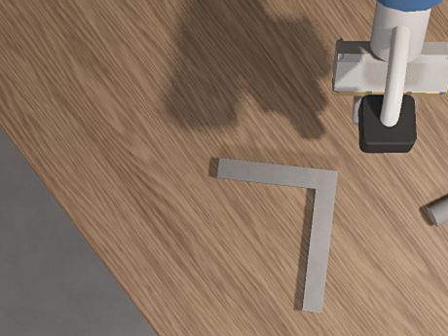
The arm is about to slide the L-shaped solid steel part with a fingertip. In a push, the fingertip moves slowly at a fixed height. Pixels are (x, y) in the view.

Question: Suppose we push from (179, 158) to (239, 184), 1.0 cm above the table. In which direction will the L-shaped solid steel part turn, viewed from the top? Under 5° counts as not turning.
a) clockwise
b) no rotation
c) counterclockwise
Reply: b
